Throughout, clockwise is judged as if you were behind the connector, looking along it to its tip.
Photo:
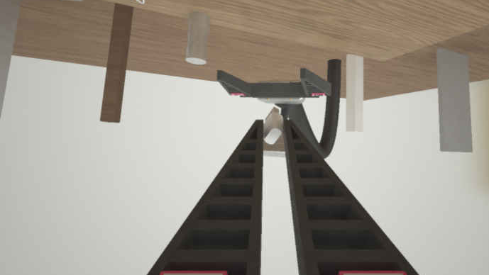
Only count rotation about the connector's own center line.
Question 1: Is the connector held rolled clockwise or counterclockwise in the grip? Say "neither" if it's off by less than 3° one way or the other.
Clockwise

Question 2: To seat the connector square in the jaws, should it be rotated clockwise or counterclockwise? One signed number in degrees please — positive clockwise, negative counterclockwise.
-32
